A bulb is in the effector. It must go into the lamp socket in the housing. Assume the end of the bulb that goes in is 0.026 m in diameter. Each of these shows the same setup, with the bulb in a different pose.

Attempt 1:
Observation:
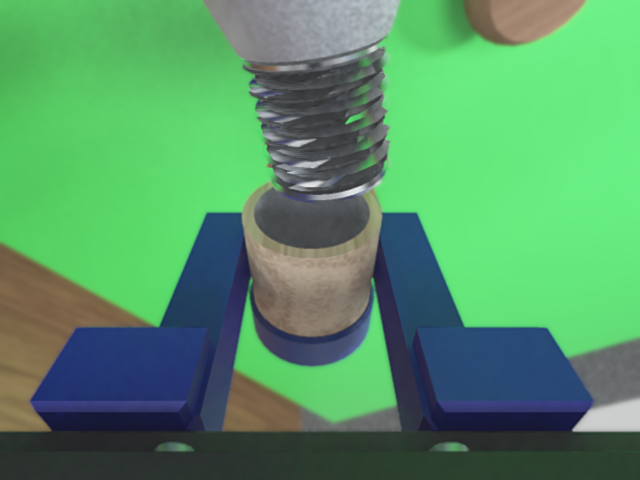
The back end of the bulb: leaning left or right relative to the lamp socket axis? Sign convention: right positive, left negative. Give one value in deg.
-8
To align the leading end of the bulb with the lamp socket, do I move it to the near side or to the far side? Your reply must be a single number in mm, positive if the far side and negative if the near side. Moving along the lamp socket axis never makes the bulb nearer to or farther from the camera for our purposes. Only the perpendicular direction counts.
-0.4
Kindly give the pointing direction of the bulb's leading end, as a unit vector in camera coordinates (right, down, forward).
[0.14, 0.76, 0.63]

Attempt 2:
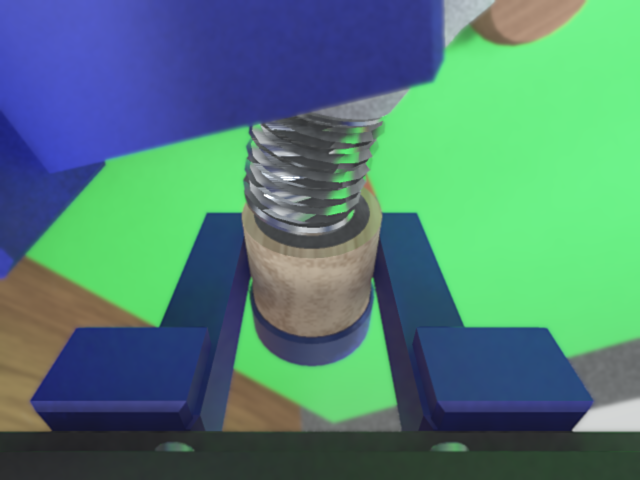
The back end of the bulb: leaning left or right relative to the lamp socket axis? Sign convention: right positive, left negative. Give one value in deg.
12
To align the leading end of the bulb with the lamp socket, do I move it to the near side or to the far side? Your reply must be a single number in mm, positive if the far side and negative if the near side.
-0.2
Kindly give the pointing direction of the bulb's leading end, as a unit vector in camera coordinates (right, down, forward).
[-0.20, 0.73, 0.65]

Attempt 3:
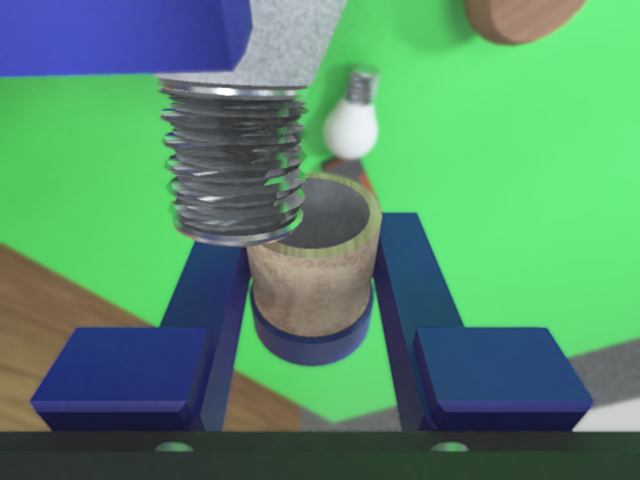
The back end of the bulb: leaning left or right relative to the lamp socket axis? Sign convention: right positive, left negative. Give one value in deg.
5
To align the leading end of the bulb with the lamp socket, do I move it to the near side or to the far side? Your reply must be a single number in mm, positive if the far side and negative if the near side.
8.8
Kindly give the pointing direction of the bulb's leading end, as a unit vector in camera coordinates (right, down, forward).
[-0.06, 0.90, 0.43]
